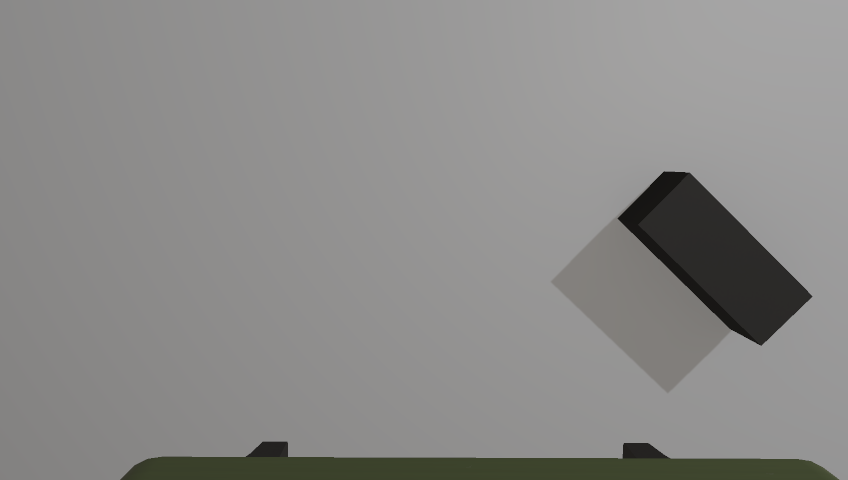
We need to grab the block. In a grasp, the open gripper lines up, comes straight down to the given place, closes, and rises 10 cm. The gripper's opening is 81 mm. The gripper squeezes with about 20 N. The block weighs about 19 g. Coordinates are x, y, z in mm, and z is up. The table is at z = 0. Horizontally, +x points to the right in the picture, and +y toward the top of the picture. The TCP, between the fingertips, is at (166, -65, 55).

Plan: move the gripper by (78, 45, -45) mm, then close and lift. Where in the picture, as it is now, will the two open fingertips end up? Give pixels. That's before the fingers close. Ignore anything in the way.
(571, 241) and (834, 243)

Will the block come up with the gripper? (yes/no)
yes

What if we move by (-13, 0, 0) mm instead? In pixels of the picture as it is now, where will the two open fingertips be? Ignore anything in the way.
(235, 452) and (571, 453)

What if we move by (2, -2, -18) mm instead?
(309, 429) and (608, 431)
